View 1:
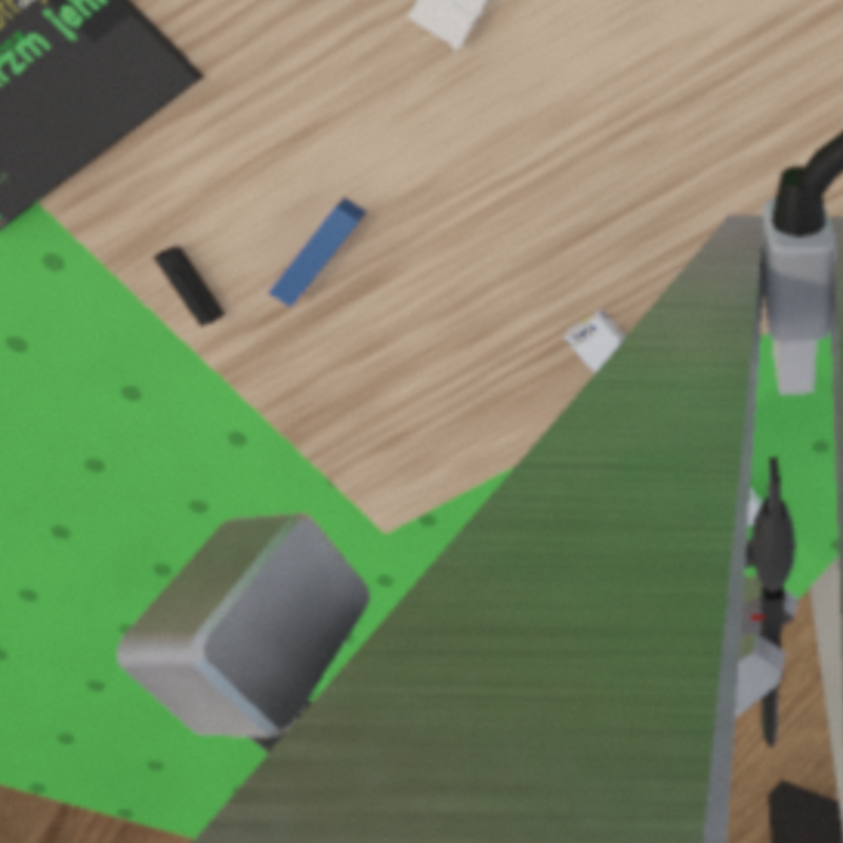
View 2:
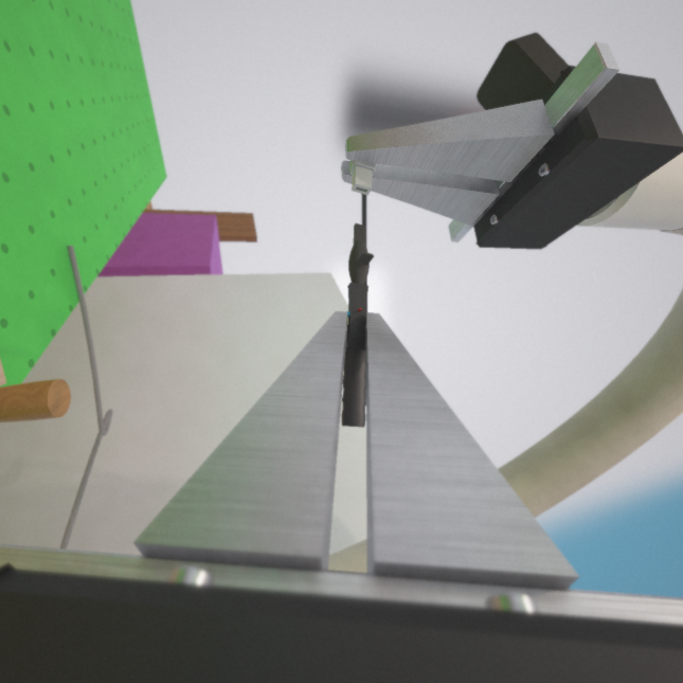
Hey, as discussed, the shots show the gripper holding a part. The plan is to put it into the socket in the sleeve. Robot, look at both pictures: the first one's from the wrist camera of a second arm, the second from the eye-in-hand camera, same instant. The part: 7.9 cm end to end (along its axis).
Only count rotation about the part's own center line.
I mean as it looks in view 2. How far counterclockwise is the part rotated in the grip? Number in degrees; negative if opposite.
-19
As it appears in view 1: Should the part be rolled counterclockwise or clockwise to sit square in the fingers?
Clockwise
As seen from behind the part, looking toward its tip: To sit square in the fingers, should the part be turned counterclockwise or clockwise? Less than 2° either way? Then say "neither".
Counterclockwise
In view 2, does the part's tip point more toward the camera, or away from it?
Away
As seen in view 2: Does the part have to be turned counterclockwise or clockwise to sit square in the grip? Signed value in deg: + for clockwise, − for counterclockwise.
-19
